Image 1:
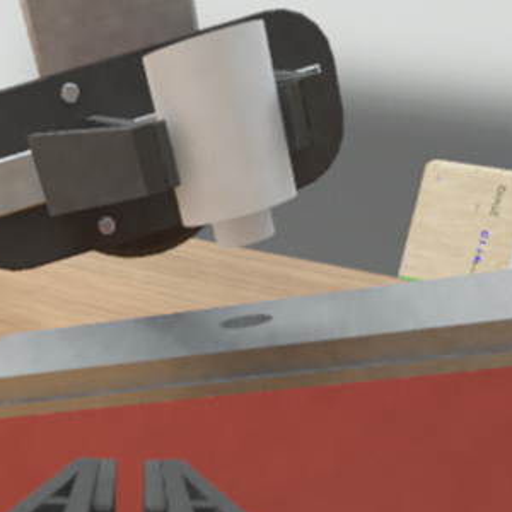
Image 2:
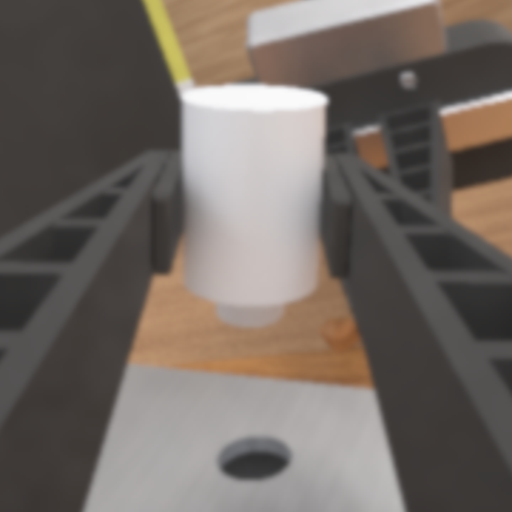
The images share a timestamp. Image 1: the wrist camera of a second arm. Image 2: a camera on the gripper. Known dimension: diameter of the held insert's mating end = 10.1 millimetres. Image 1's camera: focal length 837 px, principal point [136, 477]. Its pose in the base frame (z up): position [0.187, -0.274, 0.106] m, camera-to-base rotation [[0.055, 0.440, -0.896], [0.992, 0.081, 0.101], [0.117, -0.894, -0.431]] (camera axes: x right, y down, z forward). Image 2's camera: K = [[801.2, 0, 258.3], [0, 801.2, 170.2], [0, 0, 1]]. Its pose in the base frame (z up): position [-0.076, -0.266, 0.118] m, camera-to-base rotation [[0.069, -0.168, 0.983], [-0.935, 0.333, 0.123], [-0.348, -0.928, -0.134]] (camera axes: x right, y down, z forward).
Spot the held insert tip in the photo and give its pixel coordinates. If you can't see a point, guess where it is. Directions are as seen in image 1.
[246, 240]

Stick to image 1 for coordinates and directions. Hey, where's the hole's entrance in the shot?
[245, 321]

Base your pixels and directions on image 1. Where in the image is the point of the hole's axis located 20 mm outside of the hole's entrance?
[232, 216]

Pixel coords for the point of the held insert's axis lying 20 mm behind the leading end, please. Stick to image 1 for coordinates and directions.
[220, 121]

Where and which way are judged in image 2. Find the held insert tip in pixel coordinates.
[249, 313]

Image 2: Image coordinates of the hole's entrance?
[254, 457]

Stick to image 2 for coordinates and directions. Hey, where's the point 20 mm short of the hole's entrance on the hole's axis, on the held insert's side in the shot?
[243, 326]

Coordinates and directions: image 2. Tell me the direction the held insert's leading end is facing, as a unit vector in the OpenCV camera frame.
[-0.02, 0.97, 0.24]

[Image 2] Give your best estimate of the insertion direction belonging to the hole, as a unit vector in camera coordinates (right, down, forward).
[0.07, 0.97, 0.24]

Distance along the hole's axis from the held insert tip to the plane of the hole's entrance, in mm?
16.7 mm

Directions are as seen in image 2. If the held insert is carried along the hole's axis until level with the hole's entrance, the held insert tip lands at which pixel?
[257, 412]

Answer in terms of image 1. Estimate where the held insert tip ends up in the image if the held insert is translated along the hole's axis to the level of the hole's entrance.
[257, 333]

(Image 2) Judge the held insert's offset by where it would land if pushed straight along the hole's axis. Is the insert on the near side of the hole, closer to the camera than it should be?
No

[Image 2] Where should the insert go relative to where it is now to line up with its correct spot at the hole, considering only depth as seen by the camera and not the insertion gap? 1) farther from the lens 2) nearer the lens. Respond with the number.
2

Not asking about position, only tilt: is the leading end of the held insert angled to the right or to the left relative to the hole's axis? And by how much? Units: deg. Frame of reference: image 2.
6° left

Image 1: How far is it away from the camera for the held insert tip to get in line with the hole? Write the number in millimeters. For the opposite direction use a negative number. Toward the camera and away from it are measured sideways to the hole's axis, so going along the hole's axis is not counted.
+11.5

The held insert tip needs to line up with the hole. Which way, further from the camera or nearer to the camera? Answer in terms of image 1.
Further
